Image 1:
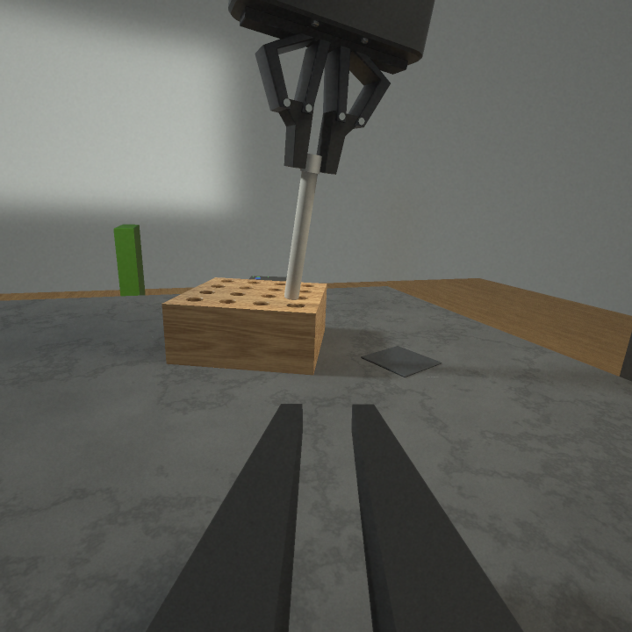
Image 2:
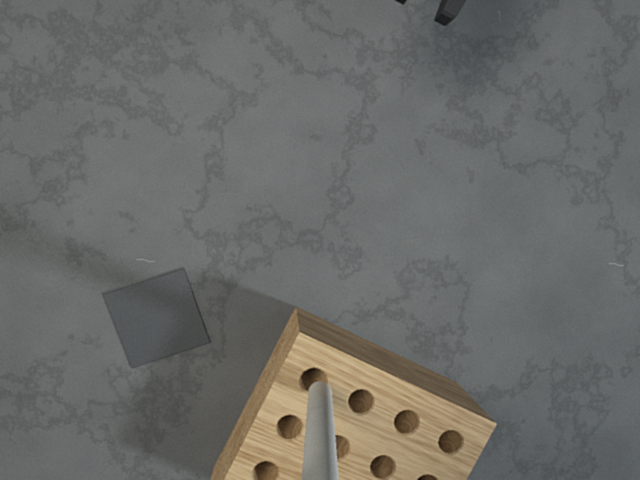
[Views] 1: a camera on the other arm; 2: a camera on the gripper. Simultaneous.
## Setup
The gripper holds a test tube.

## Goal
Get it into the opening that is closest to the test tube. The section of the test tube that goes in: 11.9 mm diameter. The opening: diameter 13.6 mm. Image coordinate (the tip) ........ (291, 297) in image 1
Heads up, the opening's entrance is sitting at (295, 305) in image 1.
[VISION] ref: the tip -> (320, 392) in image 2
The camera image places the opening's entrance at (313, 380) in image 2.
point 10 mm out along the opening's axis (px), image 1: (296, 293)
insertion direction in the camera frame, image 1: [-0.04, 0.96, 0.27]
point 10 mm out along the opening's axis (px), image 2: (315, 389)
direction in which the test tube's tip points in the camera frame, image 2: [0.00, 0.00, 1.00]
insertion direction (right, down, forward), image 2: [-0.09, -0.10, 0.99]
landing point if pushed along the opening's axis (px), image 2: (319, 387)
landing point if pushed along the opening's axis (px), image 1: (291, 304)
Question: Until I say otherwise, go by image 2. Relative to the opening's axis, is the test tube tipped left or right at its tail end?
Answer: left
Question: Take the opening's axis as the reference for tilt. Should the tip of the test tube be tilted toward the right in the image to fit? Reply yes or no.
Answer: no
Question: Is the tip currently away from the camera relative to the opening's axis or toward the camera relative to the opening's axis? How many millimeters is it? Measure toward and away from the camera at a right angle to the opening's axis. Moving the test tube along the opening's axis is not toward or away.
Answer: away, 4 mm
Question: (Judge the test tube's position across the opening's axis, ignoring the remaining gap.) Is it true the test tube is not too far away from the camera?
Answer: No
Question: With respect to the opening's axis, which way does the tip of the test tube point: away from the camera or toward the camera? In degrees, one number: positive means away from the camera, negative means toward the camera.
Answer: 7
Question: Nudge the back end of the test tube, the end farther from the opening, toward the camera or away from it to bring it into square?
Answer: Away from it
